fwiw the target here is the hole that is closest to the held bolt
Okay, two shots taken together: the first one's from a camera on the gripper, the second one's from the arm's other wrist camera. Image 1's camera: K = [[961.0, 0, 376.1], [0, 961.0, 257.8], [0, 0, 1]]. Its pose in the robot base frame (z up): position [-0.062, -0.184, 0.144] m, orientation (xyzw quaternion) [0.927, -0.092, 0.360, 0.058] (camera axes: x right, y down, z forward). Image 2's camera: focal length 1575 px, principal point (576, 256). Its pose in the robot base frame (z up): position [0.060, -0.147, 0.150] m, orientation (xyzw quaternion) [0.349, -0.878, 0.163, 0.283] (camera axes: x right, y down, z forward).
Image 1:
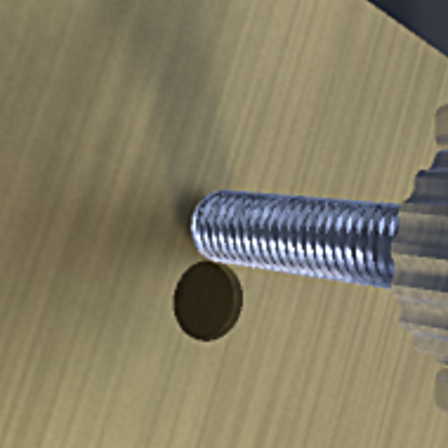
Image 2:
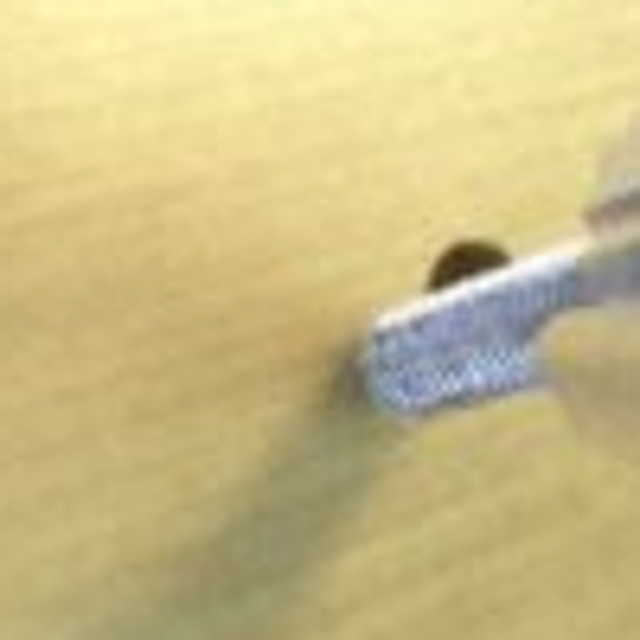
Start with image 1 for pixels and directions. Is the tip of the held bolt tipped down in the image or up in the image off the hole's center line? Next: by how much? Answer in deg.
3° up
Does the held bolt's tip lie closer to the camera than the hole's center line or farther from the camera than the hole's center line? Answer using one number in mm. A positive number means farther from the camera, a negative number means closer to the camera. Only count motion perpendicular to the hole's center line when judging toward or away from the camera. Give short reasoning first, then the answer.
Image 1: tip at (218, 225), hole at (209, 300)
Image 2: tip at (410, 365), hole at (478, 299)
Let g be the gap along the axis, d the offset away from image 1's camera, and s the offset downward in image 1
s ≈ -10.4 mm
In image 1 it looks -0.2 mm out along the axis: 0.55 g + 0.83 d + 0.06 s = -0.2
In image 2 it looks -6.5 mm out along the axis: 0.57 g - 0.34 d + 0.75 s = -6.5
Solving: g = 1.9 mm, d = -0.7 mm
Final answer: -0.7
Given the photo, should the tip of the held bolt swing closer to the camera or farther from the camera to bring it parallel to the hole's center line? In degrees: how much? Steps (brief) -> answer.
If it were straight, the held bolt would be seen about 33° from end-on
It's seen about 40° from end-on
Its back end leans 40 - 33 = 7° farther from the camera, so its tip points closer to the camera
Final answer: 7° farther
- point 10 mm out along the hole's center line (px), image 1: (251, 306)
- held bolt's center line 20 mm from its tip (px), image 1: (323, 237)
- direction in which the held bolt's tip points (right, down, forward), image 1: [-0.75, -0.10, 0.65]
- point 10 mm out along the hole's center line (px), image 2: (543, 292)
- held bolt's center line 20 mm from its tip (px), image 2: (542, 324)
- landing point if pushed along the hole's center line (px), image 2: (398, 365)
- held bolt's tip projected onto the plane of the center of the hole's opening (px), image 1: (210, 225)
